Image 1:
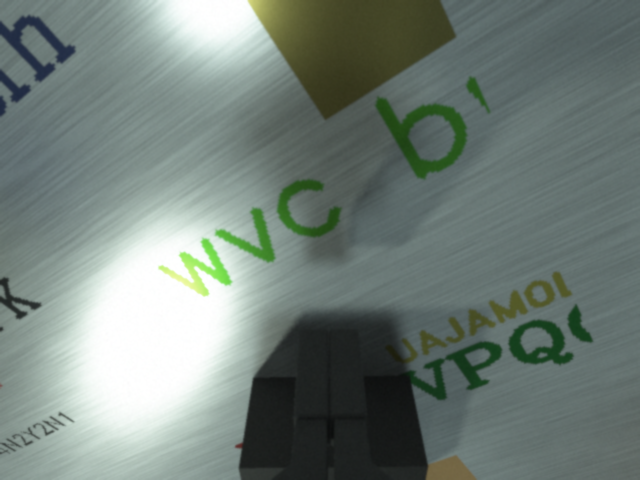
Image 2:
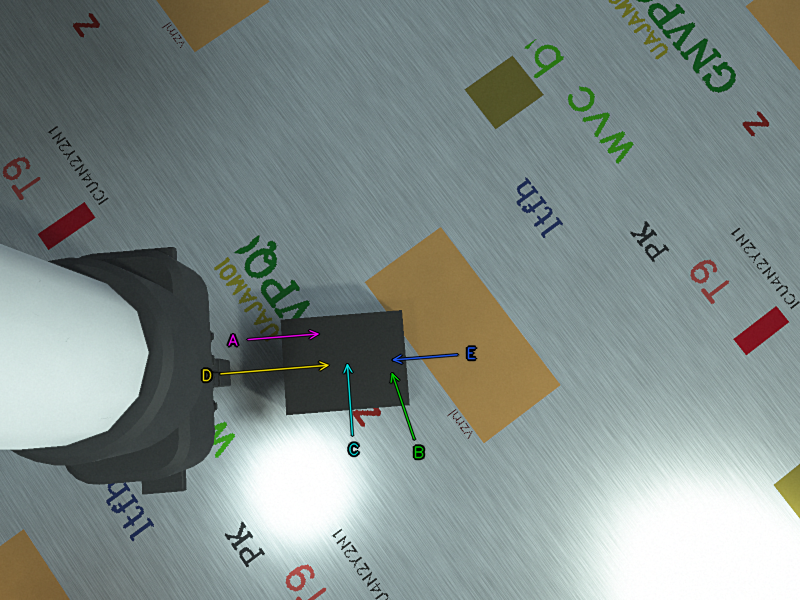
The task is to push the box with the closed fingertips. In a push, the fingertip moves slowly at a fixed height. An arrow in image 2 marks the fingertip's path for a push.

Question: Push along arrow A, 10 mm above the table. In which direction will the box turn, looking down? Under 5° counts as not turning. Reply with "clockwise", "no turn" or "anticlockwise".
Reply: clockwise

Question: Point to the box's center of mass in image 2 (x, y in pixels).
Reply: (346, 363)
